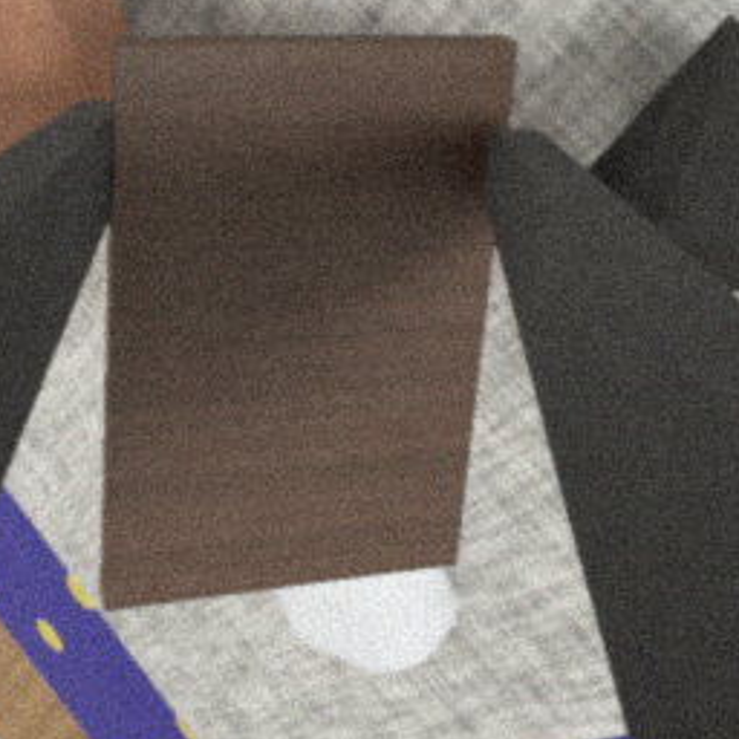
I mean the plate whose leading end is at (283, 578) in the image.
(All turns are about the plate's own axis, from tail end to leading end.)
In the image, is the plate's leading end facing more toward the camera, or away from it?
Away

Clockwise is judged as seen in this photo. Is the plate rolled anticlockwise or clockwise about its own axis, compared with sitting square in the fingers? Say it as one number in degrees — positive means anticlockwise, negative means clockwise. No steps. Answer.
18

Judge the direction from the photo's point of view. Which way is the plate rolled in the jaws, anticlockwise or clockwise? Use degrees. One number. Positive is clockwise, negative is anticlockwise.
-18

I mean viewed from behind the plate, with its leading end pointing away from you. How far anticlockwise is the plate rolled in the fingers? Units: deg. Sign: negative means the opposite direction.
18
